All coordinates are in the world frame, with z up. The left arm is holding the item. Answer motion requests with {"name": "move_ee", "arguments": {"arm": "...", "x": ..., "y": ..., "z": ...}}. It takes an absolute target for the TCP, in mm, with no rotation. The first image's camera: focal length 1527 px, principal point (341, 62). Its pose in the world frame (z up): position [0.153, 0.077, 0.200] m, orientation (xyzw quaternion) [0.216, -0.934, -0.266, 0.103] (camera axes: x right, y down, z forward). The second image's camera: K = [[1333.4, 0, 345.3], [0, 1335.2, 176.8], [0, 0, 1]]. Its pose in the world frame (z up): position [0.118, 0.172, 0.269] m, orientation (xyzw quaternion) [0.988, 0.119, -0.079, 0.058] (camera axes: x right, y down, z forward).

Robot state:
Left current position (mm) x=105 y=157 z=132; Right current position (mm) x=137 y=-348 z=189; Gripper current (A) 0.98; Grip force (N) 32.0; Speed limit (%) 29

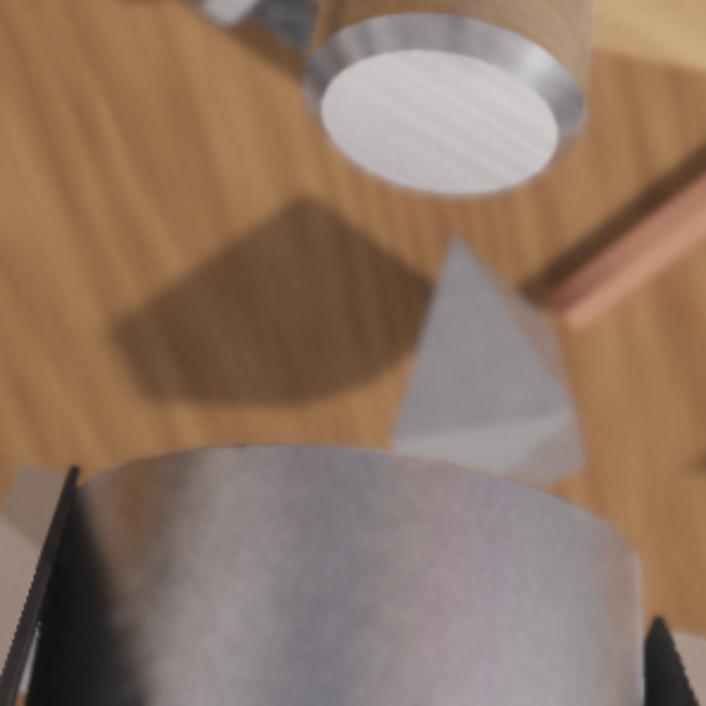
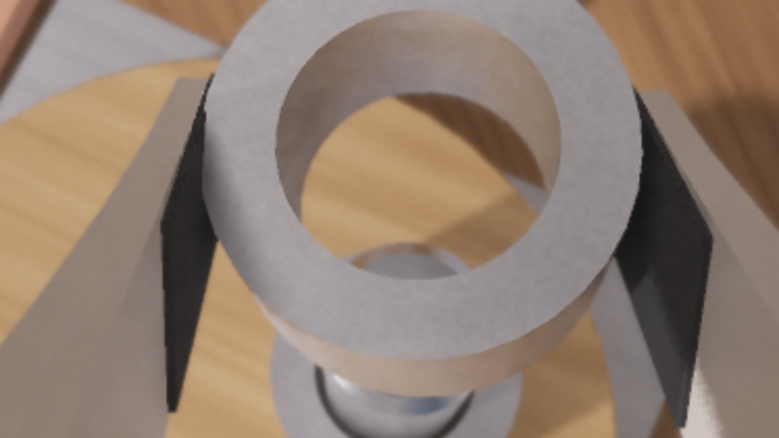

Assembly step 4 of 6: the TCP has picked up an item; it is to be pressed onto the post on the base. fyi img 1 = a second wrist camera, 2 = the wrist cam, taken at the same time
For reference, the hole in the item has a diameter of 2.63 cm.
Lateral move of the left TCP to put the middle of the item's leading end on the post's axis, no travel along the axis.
{"name": "move_ee", "arguments": {"arm": "left", "x": 107, "y": 150, "z": 135}}

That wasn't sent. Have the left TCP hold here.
{"name": "move_ee", "arguments": {"arm": "left", "x": 105, "y": 157, "z": 132}}
